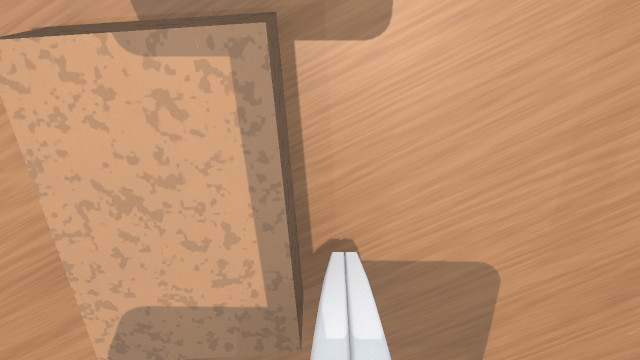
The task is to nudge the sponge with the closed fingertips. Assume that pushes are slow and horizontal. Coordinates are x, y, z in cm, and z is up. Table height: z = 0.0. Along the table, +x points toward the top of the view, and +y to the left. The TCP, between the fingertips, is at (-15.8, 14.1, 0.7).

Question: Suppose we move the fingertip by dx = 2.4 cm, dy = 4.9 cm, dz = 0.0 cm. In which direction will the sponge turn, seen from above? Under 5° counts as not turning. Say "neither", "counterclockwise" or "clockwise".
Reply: clockwise
